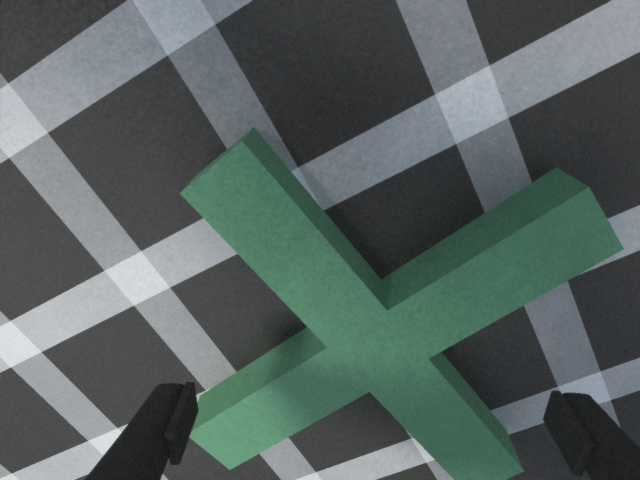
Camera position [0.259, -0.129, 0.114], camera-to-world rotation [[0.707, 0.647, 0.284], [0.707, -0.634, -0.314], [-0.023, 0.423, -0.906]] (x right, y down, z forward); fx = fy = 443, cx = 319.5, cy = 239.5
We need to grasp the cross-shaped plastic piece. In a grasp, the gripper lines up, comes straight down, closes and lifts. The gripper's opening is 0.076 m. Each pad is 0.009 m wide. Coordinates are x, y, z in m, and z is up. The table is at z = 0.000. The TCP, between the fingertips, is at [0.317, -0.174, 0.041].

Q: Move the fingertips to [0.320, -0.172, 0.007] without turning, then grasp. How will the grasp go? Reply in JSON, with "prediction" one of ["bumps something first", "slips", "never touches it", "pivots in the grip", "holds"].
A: {"prediction": "holds"}

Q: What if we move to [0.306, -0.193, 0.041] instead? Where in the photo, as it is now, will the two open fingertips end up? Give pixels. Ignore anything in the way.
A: [106, 413] and [443, 422]
